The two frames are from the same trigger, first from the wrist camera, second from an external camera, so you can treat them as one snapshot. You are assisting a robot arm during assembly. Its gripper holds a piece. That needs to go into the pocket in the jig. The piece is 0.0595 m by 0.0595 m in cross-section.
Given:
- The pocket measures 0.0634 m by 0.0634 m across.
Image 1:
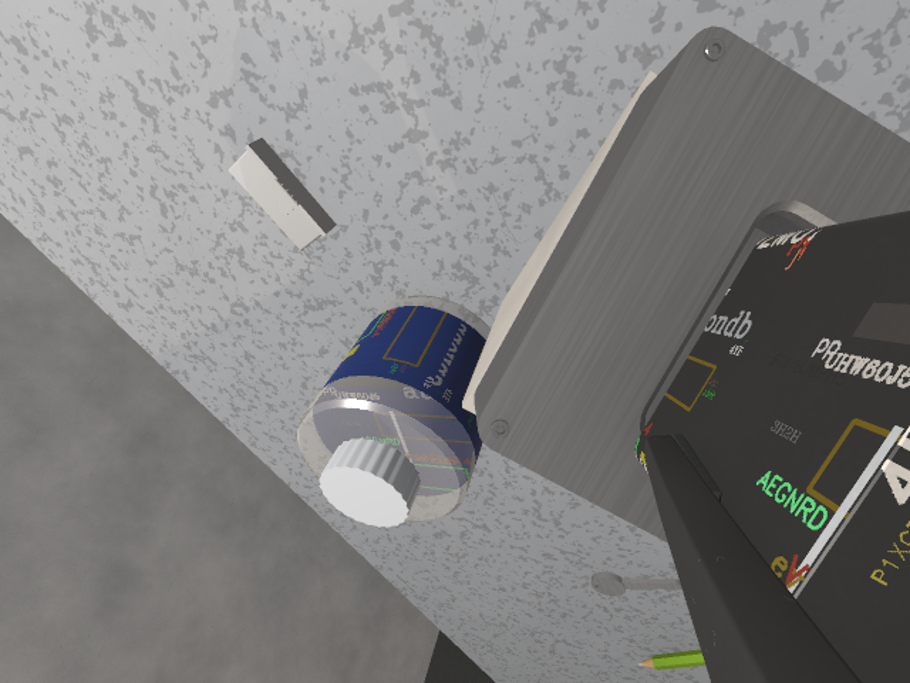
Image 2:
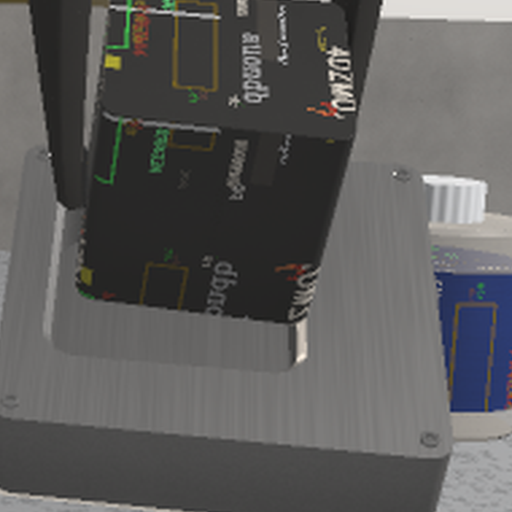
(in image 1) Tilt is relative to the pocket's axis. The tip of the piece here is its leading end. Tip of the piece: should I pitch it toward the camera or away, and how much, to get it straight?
Toward, 5°

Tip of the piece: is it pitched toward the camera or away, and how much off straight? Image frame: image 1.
Away, 5°

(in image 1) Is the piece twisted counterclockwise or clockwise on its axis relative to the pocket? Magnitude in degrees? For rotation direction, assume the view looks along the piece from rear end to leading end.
0°

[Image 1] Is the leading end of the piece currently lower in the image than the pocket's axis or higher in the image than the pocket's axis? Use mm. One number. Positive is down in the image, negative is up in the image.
6.3

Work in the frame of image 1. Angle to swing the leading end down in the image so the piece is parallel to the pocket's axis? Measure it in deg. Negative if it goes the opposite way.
2

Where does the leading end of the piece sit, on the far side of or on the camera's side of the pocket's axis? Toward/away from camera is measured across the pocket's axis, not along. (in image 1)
camera's side

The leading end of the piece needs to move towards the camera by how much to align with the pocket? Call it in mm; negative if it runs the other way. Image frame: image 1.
-4.8

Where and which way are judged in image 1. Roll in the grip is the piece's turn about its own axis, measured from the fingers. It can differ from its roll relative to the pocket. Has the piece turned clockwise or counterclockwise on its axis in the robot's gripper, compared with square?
clockwise

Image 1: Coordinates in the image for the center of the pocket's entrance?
[817, 382]

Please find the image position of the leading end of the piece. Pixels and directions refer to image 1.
[810, 409]

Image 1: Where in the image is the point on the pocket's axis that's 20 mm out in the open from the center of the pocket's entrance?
[890, 402]

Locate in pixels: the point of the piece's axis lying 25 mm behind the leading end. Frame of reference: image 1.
[897, 444]

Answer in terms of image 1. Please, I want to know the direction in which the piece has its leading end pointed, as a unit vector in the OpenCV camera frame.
[0.07, -0.10, 0.99]

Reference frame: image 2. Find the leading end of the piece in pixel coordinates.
[190, 238]

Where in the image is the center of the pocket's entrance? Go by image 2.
[175, 273]

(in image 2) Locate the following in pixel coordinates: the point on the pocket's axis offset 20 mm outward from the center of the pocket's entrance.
[179, 220]

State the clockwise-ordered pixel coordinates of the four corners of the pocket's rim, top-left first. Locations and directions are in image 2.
[66, 189], [294, 203], [299, 369], [48, 348]

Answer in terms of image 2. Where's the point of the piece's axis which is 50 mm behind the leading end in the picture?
[219, 91]

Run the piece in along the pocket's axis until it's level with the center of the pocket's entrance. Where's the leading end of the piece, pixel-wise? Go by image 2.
[188, 255]

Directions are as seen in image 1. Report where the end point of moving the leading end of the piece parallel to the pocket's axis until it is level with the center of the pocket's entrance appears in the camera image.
[790, 402]
